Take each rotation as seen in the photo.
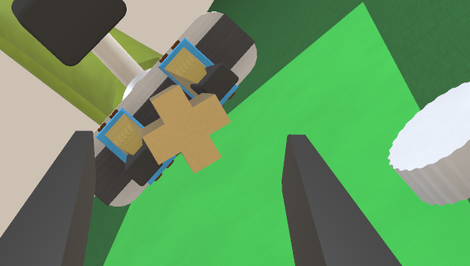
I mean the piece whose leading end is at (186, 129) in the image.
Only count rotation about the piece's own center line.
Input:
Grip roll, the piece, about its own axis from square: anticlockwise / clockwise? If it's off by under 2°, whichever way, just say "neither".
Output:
Clockwise
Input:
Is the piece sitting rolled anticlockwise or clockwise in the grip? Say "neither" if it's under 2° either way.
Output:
Clockwise
